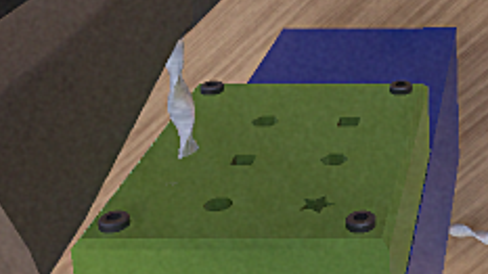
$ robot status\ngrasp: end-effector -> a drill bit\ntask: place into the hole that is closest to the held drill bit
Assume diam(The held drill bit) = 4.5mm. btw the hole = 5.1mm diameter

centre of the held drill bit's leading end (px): (188, 152)
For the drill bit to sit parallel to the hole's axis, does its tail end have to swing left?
no
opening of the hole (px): (218, 204)
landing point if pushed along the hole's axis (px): (193, 206)
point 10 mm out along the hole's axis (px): (213, 153)
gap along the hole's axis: 11 mm
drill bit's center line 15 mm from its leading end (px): (175, 73)
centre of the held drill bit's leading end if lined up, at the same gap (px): (213, 150)
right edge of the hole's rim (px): (232, 202)
